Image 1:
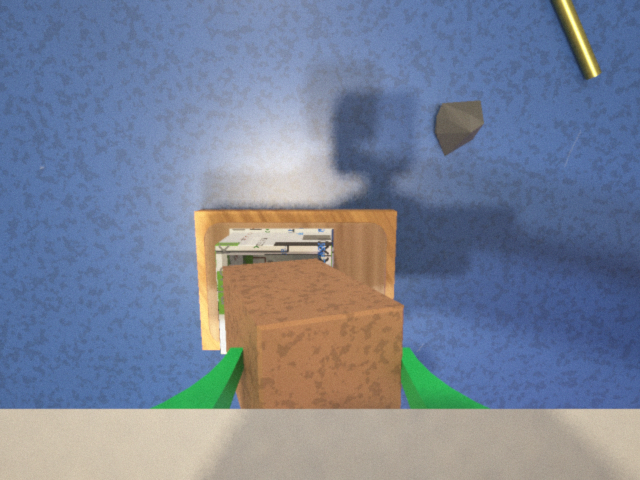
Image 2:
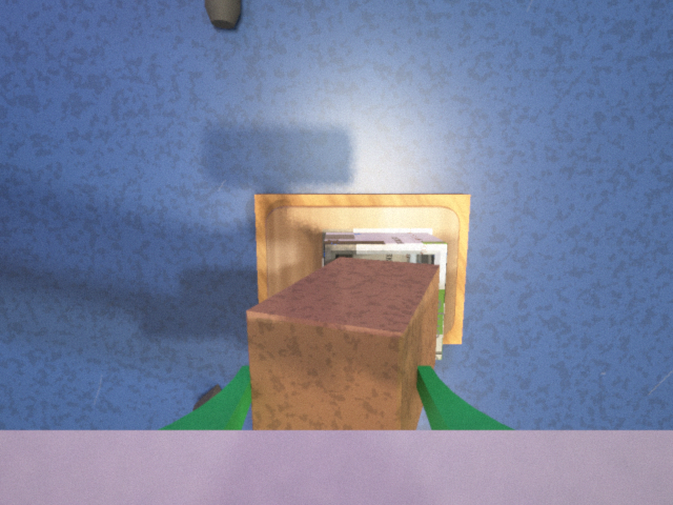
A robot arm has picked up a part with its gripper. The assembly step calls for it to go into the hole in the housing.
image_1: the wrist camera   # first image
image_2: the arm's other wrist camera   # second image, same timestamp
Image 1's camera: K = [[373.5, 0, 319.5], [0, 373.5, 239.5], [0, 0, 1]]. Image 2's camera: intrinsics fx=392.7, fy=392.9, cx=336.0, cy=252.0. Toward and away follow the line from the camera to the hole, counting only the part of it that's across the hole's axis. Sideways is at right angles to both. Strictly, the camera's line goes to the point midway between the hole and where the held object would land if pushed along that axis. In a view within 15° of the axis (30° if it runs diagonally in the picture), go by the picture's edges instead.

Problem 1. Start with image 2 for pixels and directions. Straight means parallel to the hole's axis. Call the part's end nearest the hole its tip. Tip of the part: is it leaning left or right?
Right.

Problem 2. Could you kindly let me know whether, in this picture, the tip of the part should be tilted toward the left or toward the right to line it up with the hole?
The tip should be tilted toward the left.
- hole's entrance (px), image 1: (274, 301)
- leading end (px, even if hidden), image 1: (272, 307)
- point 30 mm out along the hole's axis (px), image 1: (265, 327)
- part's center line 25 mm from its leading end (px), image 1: (287, 327)
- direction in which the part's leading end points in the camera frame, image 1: [-0.36, -0.14, 0.92]
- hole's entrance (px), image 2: (384, 303)
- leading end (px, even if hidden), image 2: (387, 308)
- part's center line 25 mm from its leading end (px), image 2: (370, 330)
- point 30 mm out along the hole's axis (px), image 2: (394, 328)
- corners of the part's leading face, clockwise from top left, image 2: (342, 258), (437, 266), (433, 360), (342, 345)
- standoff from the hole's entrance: 7.8 mm
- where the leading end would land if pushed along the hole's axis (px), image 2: (384, 302)
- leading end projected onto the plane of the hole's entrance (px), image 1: (274, 301)
